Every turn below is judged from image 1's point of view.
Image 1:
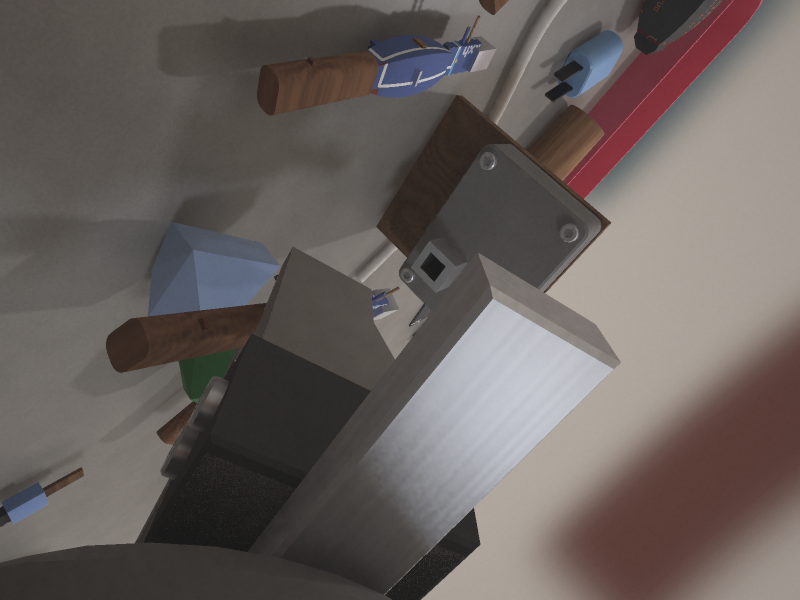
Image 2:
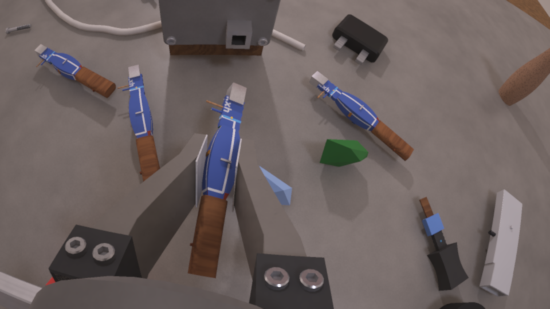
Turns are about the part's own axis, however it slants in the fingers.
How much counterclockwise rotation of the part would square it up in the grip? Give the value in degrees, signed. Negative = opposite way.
23
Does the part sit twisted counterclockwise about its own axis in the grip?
No
